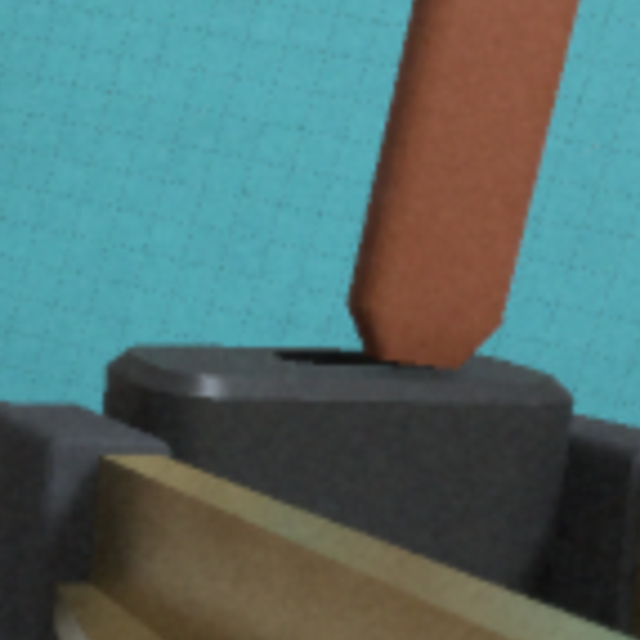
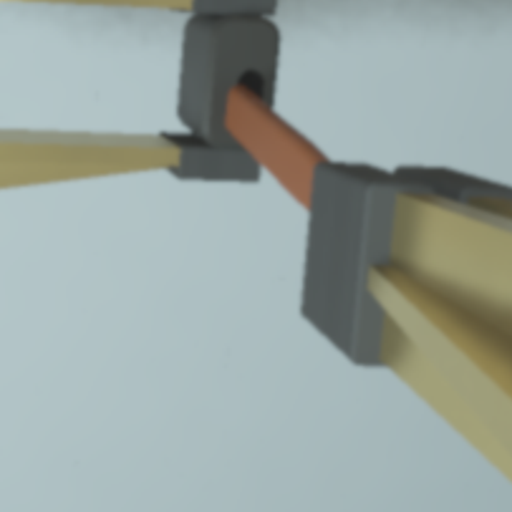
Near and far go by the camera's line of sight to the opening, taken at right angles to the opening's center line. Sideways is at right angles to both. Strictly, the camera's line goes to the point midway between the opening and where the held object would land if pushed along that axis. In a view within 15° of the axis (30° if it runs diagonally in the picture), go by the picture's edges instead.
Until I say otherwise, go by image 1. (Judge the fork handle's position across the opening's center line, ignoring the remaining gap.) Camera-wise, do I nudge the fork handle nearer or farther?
farther
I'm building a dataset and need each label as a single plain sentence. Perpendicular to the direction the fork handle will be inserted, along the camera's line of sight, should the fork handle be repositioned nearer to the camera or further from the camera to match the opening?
It should be repositioned further from the camera.
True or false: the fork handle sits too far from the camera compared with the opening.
False
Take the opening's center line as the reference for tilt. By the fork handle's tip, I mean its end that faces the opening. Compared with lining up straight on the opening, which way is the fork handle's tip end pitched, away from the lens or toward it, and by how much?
Toward the lens, 3°
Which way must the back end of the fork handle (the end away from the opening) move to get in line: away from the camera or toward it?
Toward it
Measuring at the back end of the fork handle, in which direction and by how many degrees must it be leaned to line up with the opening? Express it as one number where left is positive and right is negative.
+5°
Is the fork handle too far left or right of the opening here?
right
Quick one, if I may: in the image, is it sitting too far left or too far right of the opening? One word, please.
right
